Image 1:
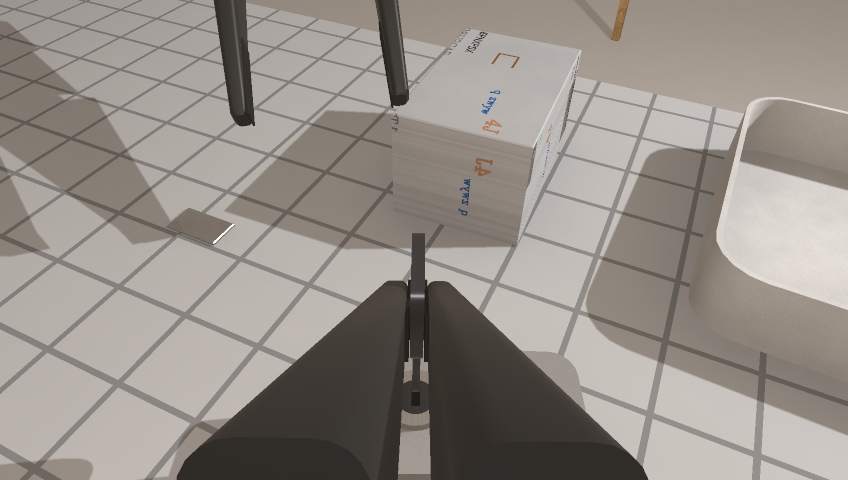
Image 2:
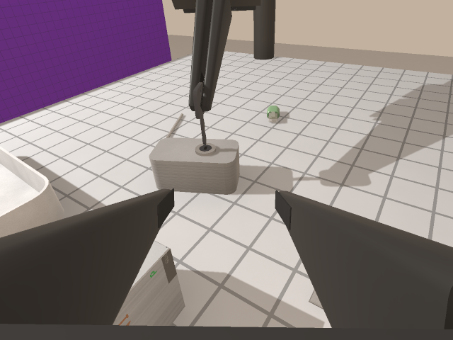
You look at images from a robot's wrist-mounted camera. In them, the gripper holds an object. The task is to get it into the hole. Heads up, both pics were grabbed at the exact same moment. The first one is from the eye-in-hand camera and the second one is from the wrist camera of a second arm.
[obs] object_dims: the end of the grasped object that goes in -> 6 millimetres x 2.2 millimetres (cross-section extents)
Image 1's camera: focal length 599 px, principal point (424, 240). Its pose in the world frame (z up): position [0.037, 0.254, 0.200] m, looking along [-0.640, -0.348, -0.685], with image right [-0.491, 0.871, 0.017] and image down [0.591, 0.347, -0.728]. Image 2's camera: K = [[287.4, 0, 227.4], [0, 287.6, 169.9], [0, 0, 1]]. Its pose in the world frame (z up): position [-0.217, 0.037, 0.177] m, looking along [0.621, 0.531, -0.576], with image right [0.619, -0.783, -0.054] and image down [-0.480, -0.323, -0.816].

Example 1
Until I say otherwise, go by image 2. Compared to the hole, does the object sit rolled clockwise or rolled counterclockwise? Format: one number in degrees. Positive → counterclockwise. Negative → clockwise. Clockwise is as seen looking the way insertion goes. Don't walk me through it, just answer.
0.0

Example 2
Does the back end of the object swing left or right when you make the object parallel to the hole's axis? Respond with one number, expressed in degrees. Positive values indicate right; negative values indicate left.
0.1

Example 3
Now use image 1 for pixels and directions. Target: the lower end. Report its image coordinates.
(415, 389)

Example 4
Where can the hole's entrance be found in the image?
(415, 396)

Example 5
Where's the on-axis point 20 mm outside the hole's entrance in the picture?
(416, 358)

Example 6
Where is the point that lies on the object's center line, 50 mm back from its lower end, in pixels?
(417, 275)

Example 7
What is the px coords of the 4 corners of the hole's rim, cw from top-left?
(411, 387), (420, 387), (419, 406), (410, 405)

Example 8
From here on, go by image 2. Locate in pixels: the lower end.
(205, 144)

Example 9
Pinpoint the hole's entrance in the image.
(205, 148)

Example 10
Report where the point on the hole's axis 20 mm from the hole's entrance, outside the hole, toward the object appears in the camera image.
(203, 129)

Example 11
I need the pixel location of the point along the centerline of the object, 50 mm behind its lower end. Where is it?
(198, 92)

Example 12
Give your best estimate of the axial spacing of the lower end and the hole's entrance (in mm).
4.0 mm

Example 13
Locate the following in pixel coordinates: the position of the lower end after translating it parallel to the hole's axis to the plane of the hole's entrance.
(205, 148)

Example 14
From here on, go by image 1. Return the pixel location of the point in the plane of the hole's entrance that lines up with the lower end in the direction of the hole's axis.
(415, 396)
